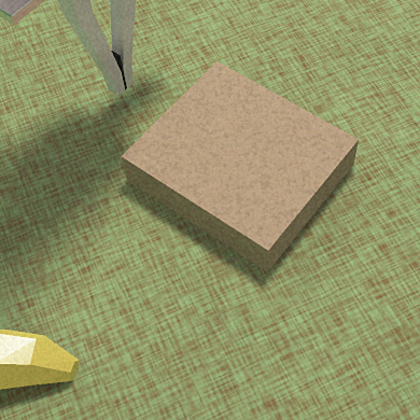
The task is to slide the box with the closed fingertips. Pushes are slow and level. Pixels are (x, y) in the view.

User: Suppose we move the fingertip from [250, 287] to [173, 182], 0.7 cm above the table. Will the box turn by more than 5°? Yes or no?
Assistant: Yes
